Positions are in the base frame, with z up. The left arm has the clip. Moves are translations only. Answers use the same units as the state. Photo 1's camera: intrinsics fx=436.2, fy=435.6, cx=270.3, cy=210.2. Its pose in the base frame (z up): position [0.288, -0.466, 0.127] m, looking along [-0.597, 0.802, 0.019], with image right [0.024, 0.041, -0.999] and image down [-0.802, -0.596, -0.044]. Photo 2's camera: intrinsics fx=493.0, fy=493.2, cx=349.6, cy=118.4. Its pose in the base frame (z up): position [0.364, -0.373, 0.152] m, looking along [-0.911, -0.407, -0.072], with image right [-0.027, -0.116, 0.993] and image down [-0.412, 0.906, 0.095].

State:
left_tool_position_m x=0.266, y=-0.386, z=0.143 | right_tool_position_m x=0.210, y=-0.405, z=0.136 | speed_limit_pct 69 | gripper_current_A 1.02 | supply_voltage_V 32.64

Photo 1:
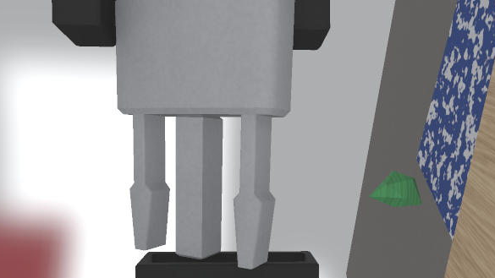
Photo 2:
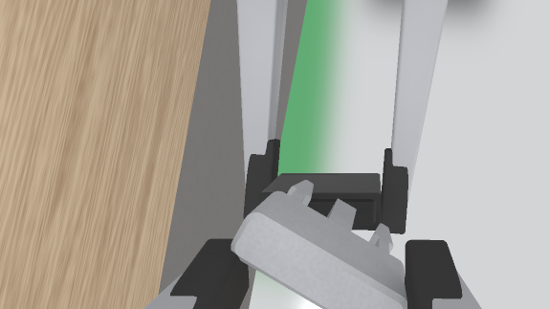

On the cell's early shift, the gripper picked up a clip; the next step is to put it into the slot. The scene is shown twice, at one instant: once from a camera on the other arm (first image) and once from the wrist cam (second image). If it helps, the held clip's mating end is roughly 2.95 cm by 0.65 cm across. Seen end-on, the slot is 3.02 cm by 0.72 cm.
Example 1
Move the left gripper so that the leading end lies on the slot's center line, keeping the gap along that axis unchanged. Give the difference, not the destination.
x=0.000, y=0.000, z=-0.006
